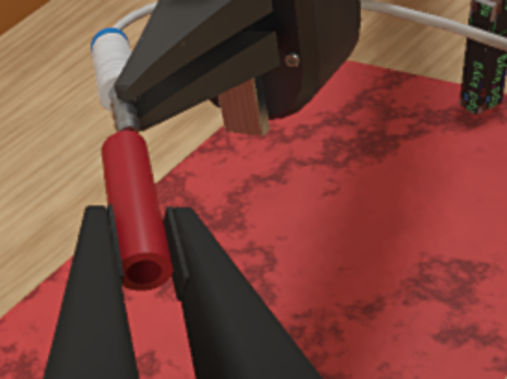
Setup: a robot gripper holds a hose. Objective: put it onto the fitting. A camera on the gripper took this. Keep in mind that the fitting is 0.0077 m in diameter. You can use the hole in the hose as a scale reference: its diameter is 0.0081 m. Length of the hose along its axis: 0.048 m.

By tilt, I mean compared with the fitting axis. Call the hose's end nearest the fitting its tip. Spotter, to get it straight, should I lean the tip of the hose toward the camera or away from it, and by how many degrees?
Away from the camera, 6.3°
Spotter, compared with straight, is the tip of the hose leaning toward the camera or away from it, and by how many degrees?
Toward the camera, 6.3°
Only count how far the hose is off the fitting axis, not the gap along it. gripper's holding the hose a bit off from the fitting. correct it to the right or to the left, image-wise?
to the right
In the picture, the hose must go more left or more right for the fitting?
More right
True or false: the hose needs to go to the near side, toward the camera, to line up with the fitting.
False
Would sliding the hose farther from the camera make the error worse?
No
